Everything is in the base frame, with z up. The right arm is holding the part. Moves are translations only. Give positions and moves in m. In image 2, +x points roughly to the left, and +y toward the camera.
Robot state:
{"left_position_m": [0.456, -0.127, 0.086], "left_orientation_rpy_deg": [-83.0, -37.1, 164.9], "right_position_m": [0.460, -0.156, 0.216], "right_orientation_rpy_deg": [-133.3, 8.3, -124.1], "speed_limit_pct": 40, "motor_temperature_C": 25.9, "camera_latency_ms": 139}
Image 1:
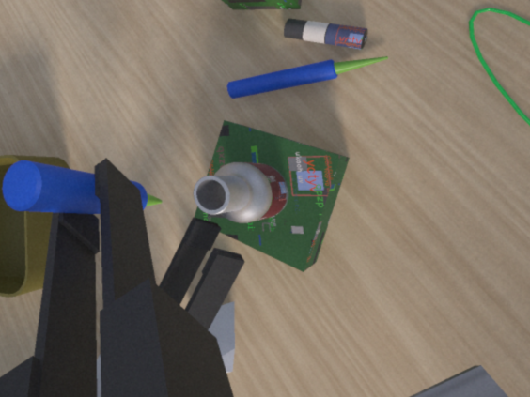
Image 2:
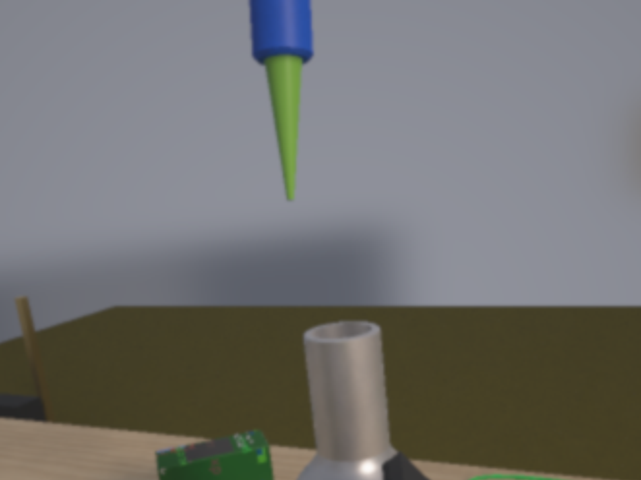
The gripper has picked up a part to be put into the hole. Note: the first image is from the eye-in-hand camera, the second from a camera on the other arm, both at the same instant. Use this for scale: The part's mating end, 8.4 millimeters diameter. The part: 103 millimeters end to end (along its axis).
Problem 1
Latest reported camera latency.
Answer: 139 ms
